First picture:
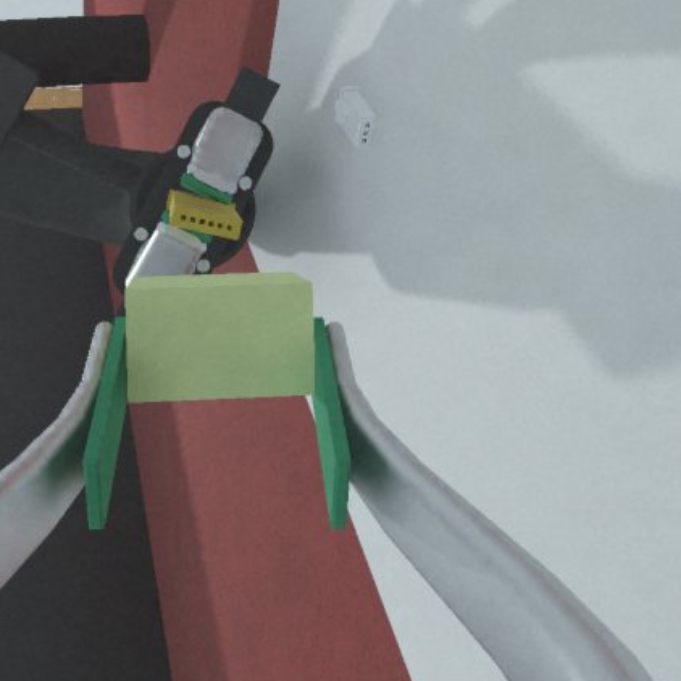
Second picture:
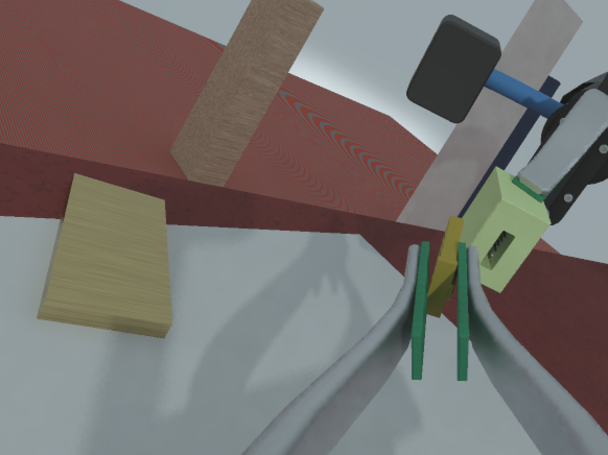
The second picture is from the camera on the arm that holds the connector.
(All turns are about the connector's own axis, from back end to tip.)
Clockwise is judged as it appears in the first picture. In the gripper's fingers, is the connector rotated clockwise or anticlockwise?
anticlockwise
